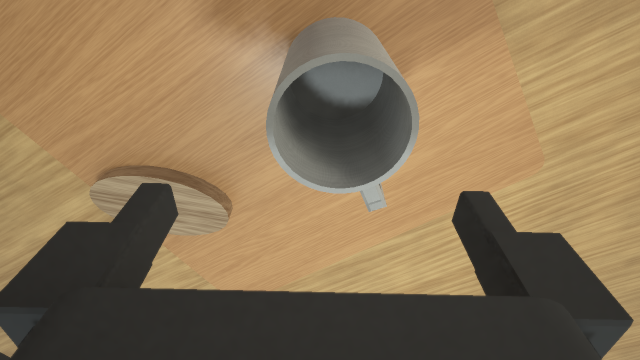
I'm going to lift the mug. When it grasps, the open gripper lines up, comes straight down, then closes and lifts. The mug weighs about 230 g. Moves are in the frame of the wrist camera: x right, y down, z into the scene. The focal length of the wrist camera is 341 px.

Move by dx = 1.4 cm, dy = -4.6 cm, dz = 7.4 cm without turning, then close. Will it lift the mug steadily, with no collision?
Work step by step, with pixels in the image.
Open fingertips: (252, 114) and (429, 119)
Their height above the table: 6.8 cm
Way in: clear.
The fingers overlap it by 3.1 cm from their tips.
Width at the pads: 7.5 cm
Once gripped, the pads press on it head-on.
Weight: about 230 g
Center of mass: (341, 102), 0.4 cm horizontally from the middle of where it's gripped
The pads can hold that.
Answer: Yes.

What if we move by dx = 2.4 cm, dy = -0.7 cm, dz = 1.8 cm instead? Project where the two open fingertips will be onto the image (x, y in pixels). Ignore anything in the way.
(249, 180) and (495, 186)

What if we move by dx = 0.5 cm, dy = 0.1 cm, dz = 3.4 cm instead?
(215, 198) and (436, 204)

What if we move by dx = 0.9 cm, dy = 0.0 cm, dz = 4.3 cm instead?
(229, 195) and (439, 200)

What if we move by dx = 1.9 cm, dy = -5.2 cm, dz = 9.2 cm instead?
(265, 110) and (427, 115)
